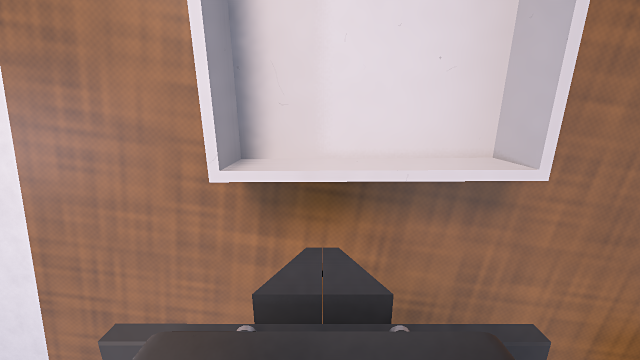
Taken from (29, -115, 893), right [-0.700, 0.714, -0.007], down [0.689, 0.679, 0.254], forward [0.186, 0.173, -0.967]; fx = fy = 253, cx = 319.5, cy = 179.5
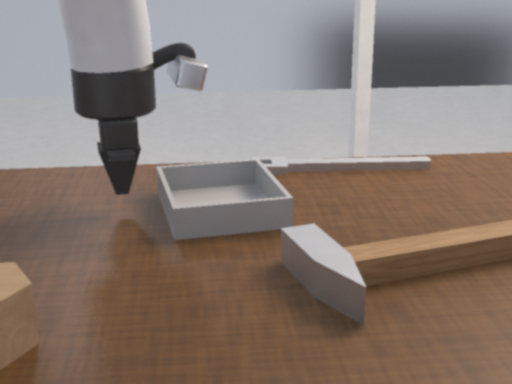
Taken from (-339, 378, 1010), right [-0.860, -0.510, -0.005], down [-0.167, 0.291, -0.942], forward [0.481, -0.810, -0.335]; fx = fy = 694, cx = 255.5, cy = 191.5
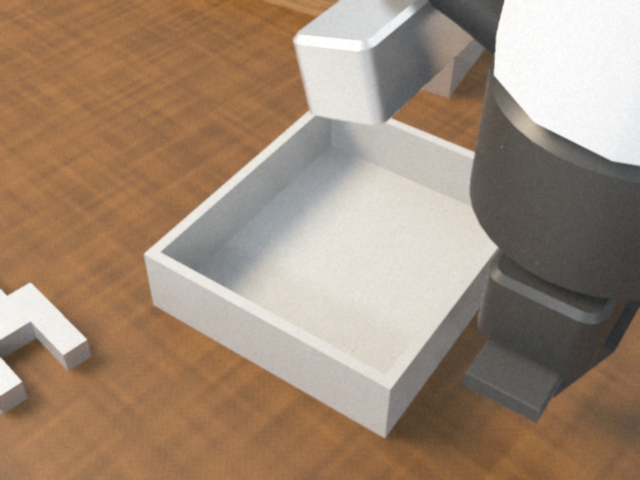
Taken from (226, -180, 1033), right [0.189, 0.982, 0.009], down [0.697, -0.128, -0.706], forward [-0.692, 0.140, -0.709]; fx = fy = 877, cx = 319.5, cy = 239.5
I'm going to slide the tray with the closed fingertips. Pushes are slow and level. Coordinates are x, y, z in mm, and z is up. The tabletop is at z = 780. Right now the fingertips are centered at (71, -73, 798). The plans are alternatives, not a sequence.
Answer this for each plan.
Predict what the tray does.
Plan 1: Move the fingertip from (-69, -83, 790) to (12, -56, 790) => It slides, and turns clockwise by about 20° (seen from above).
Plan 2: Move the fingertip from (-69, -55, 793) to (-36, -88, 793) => It slides along with almost no turn.
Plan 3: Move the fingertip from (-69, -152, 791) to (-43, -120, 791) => It slides, and turns clockwise by about 15° (seen from above).
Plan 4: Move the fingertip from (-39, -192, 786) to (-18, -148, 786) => It slides along with almost no turn.
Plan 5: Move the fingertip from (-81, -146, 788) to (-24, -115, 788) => It slides, and turns clockwise by about 10° (seen from above).
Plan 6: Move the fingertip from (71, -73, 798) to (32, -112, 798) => It slides, and turns clockwise by about 5° (seen from above).
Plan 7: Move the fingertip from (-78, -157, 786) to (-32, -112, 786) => It slides, and turns clockwise by about 15° (seen from above).
